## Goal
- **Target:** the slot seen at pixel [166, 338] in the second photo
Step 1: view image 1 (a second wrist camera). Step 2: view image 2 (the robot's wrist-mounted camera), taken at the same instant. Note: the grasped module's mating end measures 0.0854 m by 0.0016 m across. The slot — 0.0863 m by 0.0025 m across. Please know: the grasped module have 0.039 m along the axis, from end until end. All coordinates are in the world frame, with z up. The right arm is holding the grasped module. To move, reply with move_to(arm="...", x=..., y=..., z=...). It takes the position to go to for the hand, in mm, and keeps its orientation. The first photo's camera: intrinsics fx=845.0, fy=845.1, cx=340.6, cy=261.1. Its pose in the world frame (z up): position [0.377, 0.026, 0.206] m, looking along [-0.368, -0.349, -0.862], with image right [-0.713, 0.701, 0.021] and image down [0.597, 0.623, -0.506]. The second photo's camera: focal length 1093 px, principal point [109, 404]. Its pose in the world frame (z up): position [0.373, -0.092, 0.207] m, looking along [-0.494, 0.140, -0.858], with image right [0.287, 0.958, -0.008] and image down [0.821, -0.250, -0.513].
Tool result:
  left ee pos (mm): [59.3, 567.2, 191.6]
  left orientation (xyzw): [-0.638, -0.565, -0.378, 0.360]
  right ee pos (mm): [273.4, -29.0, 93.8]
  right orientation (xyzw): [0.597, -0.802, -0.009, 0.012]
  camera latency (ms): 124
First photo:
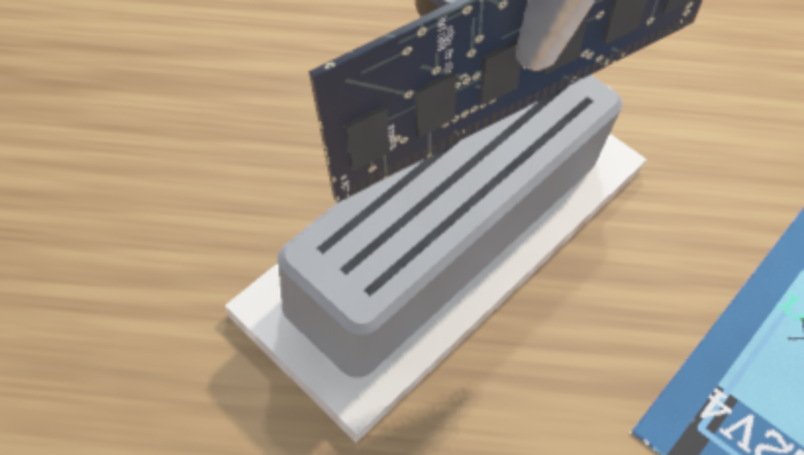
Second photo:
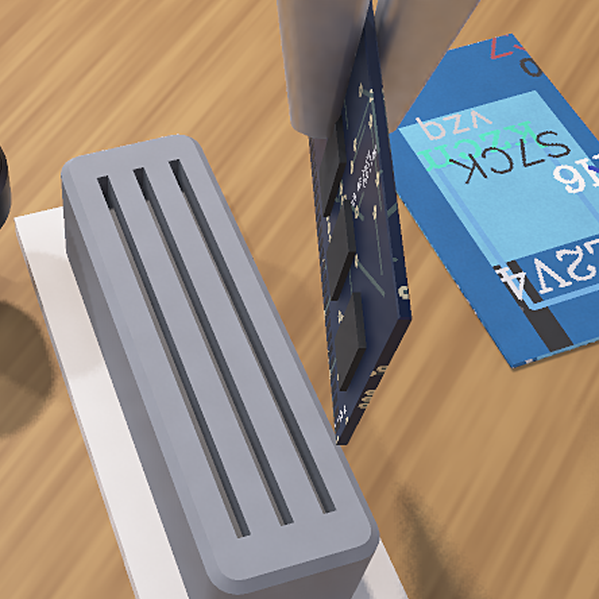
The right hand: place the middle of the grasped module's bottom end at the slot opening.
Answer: move_to(arm="right", x=266.2, y=-50.5, z=52.6)
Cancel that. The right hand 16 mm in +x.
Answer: move_to(arm="right", x=289.4, y=-29.0, z=93.8)
